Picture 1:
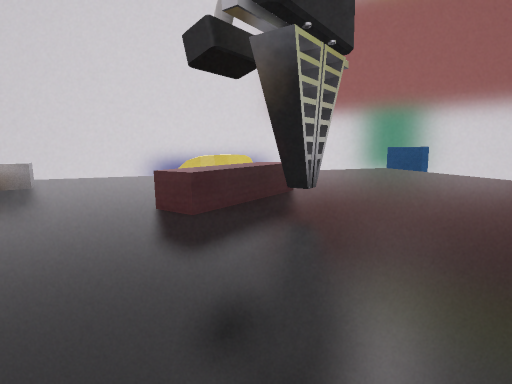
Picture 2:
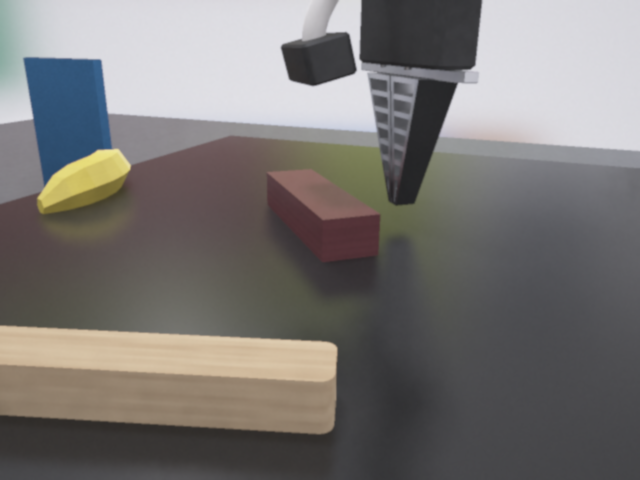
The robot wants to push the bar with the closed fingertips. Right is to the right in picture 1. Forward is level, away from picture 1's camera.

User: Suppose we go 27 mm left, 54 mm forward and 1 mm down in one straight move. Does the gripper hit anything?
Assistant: Yes.
